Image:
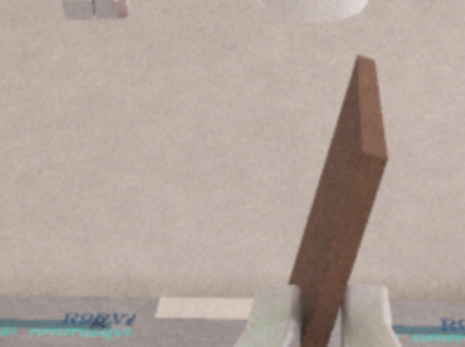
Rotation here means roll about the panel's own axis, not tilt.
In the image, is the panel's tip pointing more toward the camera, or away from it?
Away

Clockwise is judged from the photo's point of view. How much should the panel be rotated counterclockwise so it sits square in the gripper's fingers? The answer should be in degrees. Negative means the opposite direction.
16.9

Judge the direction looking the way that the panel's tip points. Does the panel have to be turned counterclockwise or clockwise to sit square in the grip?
Counterclockwise

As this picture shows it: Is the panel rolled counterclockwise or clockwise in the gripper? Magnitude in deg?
Clockwise, 16.9°
